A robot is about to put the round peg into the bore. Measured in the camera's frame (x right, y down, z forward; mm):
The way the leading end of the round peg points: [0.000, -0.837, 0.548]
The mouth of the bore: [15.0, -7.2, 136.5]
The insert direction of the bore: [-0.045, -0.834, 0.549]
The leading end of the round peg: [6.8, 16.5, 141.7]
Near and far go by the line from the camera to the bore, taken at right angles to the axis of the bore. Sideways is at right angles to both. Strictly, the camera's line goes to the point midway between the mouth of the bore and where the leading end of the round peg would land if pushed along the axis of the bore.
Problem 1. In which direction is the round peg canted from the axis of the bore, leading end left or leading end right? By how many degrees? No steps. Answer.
Right, 2.6°
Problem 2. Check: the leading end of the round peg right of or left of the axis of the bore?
Left
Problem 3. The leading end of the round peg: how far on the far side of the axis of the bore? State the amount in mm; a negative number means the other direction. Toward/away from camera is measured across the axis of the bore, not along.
+16
